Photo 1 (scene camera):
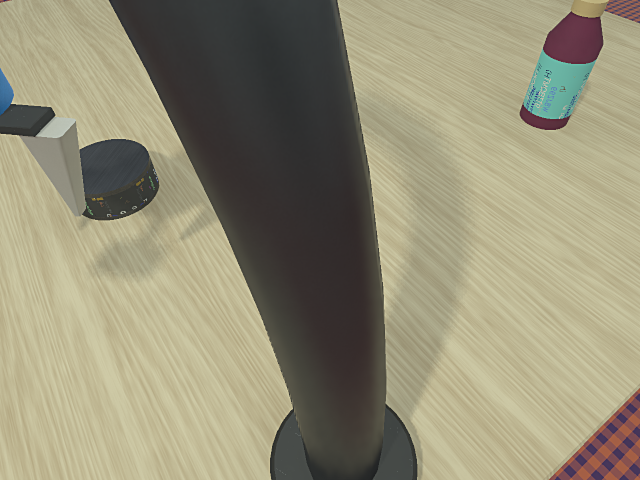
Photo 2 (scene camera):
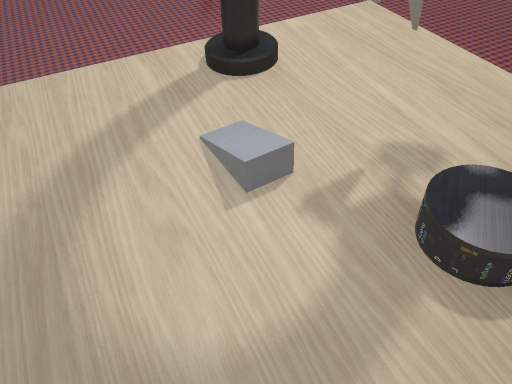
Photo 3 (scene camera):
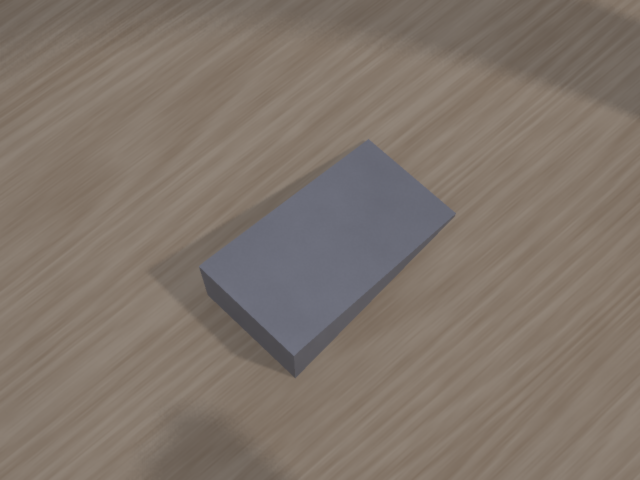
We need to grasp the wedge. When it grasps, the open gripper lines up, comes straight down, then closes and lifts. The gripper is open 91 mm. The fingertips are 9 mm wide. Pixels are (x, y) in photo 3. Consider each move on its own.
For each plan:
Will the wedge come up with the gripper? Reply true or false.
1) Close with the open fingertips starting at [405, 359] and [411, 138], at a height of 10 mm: false
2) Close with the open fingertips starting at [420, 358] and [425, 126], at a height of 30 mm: false
